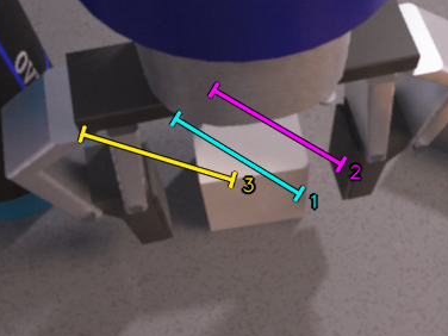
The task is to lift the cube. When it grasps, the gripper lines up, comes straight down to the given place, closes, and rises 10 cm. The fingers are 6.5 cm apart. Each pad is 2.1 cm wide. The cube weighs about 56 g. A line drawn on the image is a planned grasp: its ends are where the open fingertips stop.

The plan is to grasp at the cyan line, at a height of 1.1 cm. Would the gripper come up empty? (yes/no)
yes
